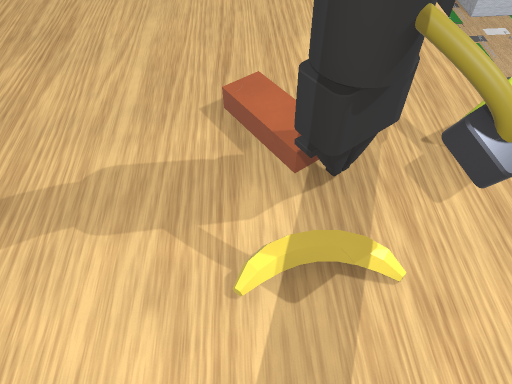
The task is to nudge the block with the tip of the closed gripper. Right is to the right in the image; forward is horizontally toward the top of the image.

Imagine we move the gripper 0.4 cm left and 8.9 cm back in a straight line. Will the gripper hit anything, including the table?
Yes.
